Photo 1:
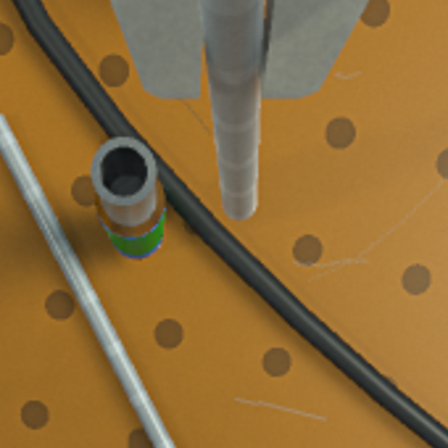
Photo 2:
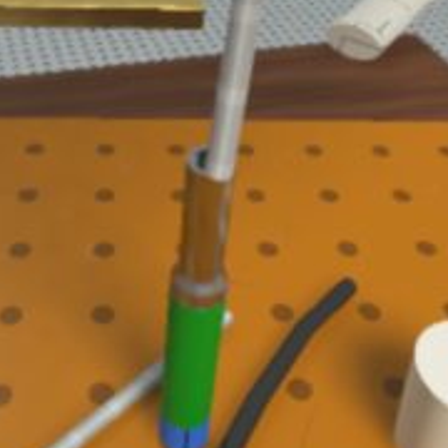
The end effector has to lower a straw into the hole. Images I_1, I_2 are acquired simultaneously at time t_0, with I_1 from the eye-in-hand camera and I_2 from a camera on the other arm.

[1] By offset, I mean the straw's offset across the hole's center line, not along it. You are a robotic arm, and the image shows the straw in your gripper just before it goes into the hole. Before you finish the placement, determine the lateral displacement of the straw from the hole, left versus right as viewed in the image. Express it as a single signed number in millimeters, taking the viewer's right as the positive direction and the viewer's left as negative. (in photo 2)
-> +1.6 mm
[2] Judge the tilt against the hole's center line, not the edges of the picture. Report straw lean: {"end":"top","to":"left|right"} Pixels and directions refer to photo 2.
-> {"end":"top","to":"right"}
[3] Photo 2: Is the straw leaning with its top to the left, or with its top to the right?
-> Top to the right
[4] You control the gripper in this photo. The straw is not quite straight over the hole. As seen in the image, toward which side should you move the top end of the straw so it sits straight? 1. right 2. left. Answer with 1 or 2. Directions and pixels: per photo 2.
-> 2
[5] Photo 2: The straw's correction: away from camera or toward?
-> Away from the camera.
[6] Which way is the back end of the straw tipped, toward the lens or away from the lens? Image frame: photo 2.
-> Away from the lens
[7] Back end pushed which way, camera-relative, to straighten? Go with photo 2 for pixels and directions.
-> Toward the camera.
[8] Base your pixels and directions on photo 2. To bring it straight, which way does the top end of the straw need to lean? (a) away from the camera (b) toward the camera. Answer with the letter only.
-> b
